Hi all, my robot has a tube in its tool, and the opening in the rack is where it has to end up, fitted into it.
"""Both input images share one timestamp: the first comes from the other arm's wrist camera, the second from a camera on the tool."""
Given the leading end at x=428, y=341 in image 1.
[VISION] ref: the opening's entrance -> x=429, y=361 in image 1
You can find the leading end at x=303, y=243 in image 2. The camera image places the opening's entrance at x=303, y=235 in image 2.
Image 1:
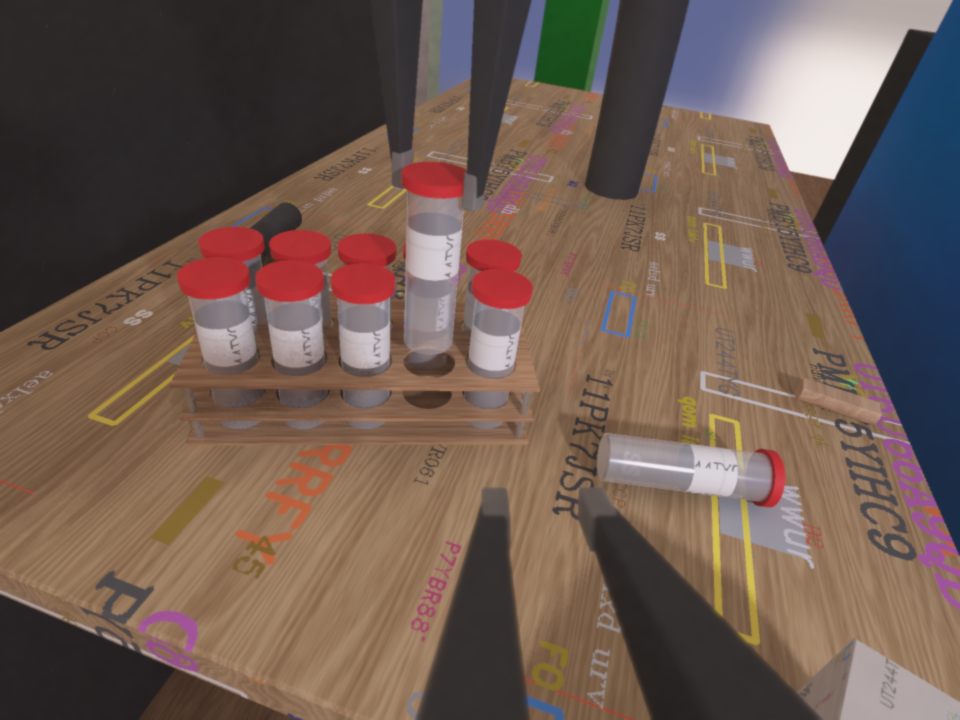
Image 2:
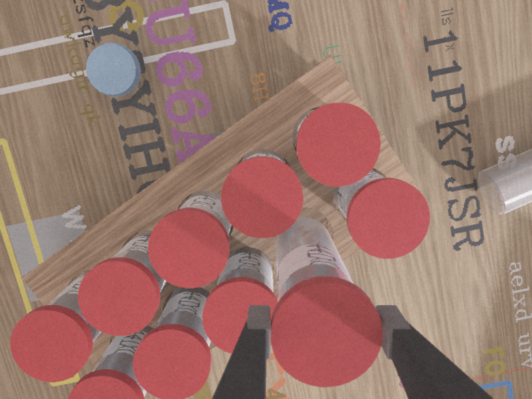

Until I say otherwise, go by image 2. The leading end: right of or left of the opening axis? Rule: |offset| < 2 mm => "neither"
neither
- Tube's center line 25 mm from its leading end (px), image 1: x=430, y=304
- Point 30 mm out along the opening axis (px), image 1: x=432, y=318
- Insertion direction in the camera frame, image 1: [-0.10, 0.79, 0.61]
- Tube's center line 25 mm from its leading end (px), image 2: x=307, y=259
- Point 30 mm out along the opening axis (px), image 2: x=308, y=253
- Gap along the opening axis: 13.7 mm
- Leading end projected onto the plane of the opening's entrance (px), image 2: x=301, y=236
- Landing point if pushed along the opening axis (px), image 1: x=427, y=360
